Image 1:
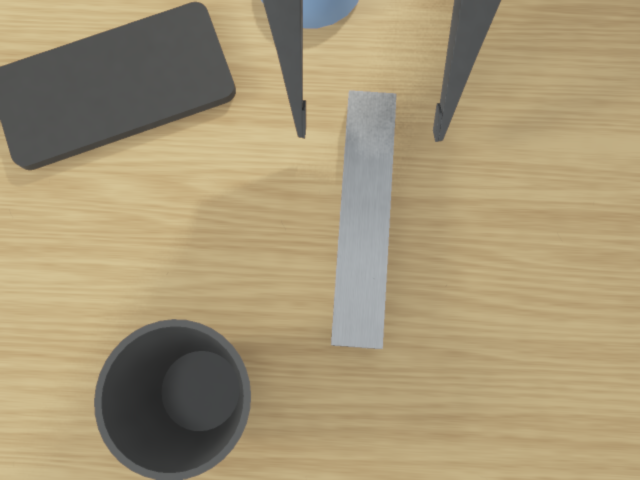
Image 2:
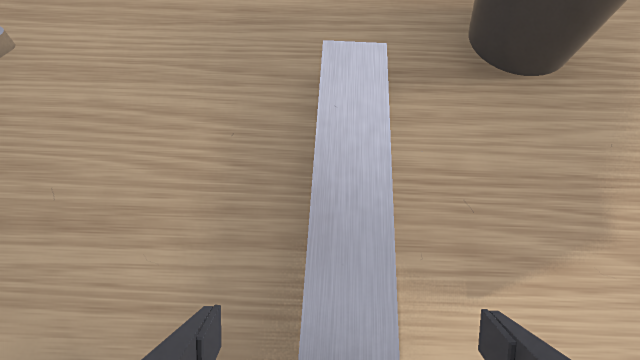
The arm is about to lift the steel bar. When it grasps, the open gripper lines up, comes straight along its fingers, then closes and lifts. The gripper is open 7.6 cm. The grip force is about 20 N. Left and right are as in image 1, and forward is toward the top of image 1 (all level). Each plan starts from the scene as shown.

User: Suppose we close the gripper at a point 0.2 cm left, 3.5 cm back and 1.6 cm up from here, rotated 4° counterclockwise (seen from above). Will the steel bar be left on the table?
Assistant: Yes

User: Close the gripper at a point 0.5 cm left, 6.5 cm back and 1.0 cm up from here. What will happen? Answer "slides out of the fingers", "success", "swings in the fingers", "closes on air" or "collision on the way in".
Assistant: closes on air

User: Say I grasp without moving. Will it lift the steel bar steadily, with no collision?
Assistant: No
